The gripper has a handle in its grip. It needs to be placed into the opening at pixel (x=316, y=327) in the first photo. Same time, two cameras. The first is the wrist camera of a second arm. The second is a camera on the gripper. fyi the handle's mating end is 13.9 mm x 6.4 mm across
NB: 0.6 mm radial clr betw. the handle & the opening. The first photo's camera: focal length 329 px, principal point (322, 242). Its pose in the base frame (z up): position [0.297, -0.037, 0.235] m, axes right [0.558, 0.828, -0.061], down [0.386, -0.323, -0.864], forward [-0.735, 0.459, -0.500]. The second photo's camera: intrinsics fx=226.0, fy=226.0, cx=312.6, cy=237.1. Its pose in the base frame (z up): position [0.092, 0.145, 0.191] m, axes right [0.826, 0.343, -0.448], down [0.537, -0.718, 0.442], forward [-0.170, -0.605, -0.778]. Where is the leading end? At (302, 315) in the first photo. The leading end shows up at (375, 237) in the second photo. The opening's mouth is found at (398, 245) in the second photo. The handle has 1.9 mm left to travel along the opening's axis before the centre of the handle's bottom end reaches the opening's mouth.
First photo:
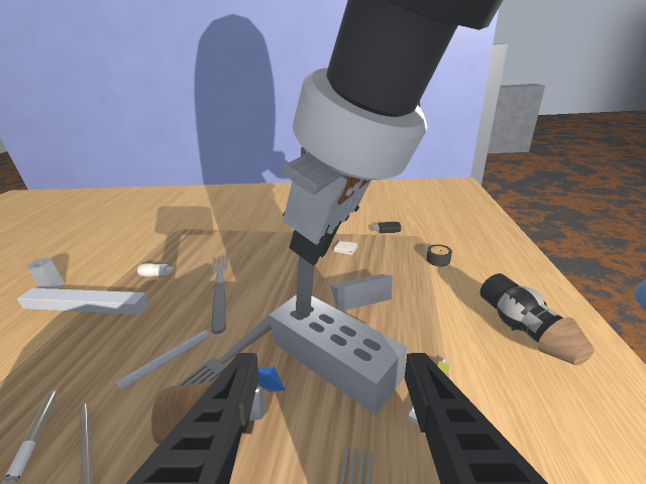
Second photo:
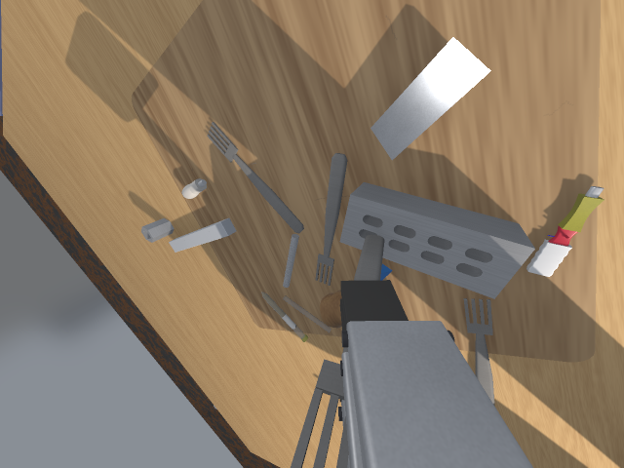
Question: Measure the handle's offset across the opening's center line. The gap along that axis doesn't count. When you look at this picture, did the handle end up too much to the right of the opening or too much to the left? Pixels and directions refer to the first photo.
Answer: left
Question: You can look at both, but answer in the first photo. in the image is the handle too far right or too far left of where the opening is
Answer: too far left
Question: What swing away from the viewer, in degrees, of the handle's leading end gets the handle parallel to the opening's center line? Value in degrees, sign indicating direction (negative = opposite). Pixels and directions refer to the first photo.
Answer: -3.2
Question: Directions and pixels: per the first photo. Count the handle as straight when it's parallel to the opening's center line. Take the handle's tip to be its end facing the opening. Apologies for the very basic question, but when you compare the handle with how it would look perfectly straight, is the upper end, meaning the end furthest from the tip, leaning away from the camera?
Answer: No
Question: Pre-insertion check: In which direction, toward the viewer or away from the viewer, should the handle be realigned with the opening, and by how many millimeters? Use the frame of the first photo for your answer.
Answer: Toward the viewer, 14 mm
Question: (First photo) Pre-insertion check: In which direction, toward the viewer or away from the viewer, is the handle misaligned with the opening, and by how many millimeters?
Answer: Away from the viewer, 14 mm
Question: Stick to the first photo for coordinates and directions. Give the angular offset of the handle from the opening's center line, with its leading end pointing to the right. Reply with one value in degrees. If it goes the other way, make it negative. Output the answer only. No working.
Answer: -7.9
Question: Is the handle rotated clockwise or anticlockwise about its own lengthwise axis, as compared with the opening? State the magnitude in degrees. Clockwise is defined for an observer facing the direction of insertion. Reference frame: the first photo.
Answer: 8.9 deg anticlockwise
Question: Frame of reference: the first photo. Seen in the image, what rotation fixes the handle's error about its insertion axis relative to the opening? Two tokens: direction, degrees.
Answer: clockwise 8.9
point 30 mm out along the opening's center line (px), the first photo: (314, 299)
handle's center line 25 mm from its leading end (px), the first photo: (304, 293)
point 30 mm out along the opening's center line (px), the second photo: (391, 268)
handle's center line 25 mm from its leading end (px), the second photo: (372, 253)
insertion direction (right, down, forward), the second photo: [0.45, -0.44, 0.78]
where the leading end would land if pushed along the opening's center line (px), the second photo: (375, 236)
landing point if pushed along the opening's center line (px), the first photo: (302, 317)
